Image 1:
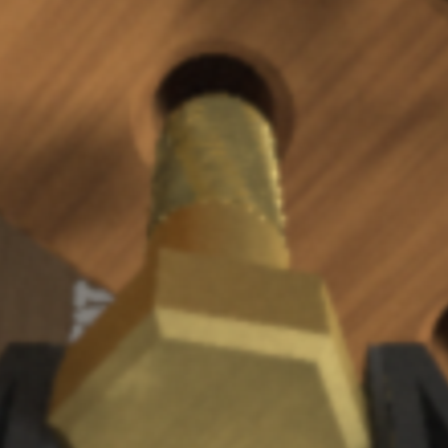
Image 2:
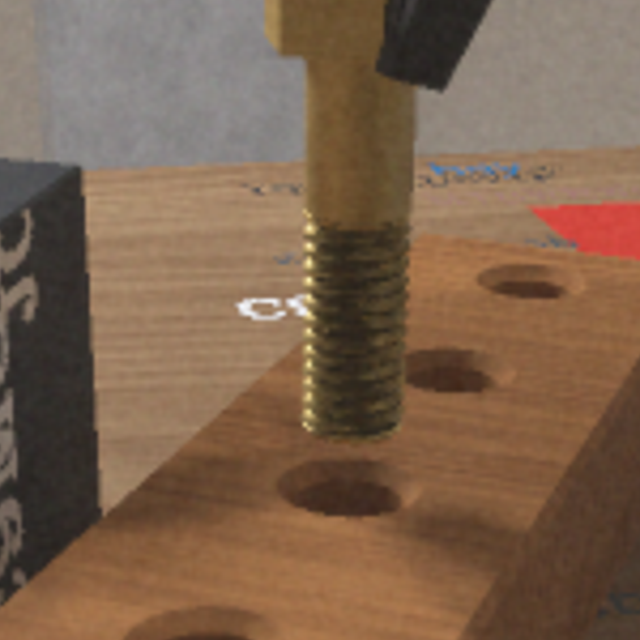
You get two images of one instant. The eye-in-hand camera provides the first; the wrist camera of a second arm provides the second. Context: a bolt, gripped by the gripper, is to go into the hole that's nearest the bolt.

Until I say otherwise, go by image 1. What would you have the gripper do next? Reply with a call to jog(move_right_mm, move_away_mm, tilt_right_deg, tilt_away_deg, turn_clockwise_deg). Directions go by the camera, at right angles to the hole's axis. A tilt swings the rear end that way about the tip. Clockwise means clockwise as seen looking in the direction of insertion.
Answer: jog(-0.2, -0.4, 0, 0, 0)
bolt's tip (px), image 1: [215, 150]
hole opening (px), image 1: [213, 120]
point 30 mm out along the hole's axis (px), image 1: [212, 251]
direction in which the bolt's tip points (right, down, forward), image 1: [0.00, -0.53, 0.85]
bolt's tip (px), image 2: [352, 426]
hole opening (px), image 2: [348, 486]
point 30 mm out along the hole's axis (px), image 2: [355, 230]
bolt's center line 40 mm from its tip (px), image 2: [361, 61]
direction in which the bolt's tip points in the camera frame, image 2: [-0.02, 0.84, 0.54]
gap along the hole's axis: 7.3 mm
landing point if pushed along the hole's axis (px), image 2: [351, 485]
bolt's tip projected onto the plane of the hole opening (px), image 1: [215, 123]
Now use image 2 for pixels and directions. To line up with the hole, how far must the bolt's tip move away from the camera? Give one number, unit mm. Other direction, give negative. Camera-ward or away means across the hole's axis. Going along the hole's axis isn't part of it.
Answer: -0.4
